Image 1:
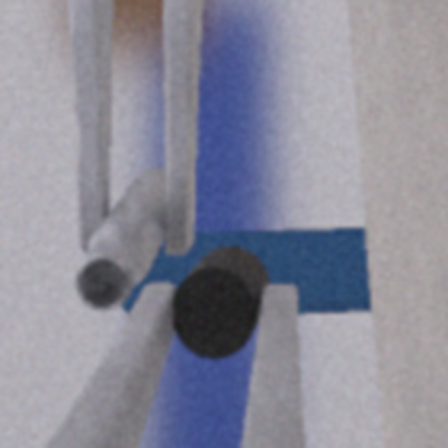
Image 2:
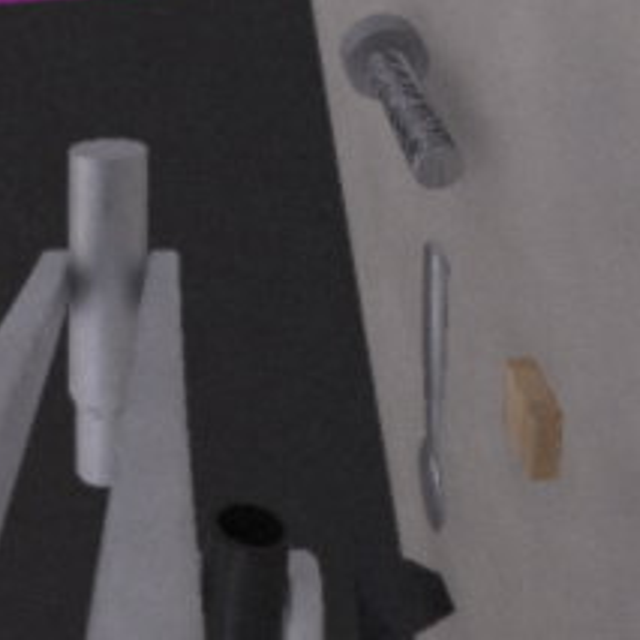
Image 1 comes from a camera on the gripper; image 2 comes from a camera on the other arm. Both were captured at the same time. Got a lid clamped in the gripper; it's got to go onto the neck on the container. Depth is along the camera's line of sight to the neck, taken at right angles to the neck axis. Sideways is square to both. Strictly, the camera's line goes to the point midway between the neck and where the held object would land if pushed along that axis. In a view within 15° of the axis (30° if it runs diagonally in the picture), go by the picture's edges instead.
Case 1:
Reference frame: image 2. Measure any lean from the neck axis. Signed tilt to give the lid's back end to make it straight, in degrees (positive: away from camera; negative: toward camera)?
+5.6°

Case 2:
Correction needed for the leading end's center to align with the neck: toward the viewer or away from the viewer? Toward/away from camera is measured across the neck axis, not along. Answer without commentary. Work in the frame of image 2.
Away

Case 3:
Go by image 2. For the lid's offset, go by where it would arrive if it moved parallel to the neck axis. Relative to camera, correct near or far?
Far

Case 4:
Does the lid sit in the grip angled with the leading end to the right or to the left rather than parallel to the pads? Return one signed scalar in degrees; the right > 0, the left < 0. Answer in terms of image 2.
6.8
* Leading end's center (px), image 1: (231, 286)
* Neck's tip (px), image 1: (103, 283)
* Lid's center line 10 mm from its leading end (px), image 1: (220, 302)
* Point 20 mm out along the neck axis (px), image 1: (77, 325)
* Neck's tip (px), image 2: (107, 466)
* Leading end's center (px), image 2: (250, 524)
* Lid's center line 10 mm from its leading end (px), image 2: (244, 580)
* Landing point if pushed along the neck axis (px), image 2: (250, 476)
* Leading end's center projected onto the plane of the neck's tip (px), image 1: (235, 268)
